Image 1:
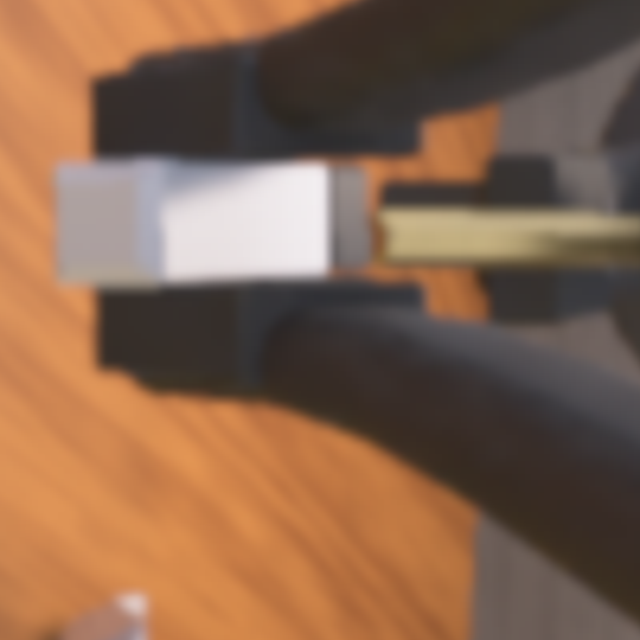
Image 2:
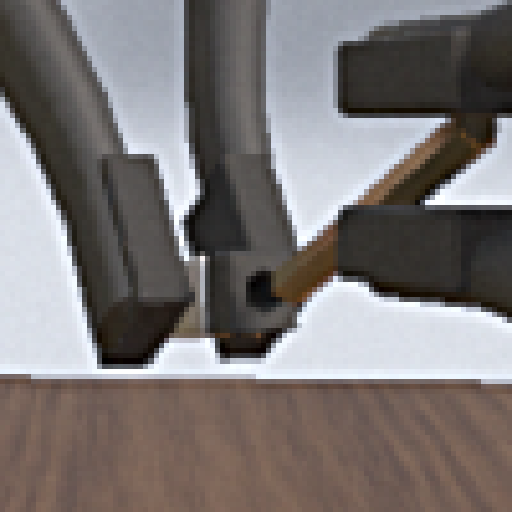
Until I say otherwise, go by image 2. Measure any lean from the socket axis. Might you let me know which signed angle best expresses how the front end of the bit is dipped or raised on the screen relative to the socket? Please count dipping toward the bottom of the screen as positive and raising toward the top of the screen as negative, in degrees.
+16.6°

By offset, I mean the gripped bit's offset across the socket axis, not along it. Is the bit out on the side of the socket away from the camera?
No
